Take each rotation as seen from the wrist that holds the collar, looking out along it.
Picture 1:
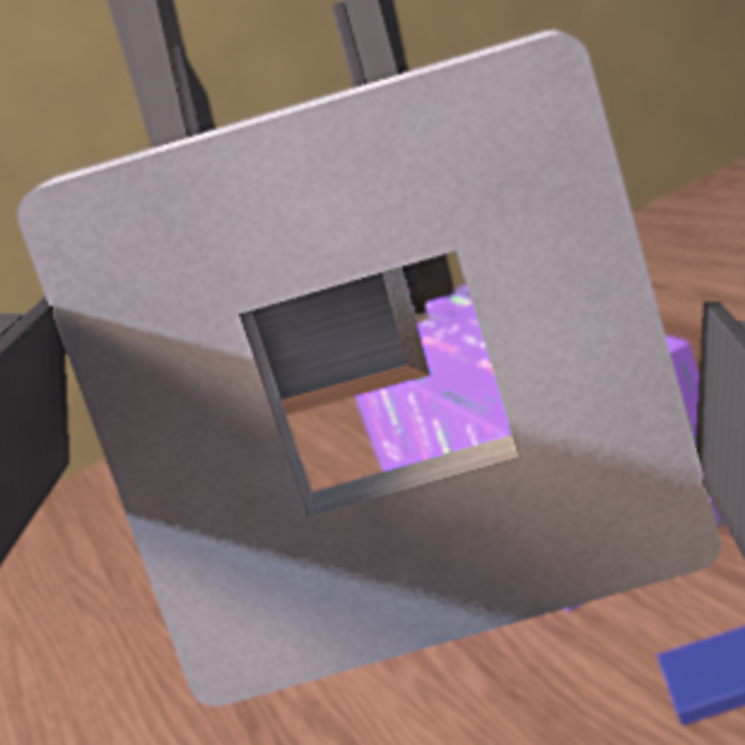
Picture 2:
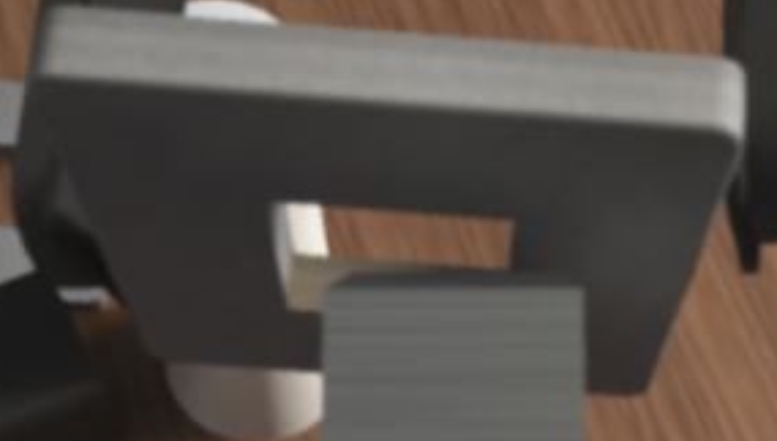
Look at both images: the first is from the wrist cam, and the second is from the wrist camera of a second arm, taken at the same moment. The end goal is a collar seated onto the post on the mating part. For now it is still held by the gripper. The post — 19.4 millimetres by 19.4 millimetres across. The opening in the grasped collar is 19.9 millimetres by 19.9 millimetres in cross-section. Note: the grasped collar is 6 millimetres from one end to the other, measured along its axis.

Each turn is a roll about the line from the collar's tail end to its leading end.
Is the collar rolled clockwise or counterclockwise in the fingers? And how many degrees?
counterclockwise, 17°

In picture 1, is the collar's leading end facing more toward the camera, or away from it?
away

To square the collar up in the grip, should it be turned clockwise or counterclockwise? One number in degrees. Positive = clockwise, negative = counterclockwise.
17
